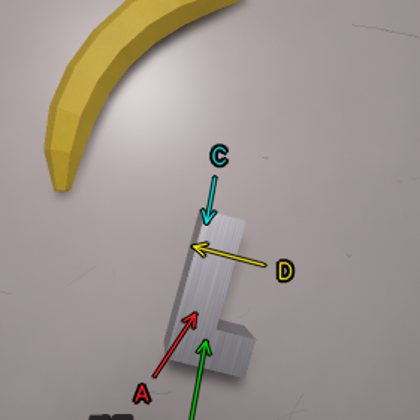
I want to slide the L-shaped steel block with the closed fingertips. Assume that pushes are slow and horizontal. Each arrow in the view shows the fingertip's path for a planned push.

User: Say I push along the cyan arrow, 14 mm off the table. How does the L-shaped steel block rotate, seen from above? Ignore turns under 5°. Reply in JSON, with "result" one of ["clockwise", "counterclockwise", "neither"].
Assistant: {"result": "neither"}
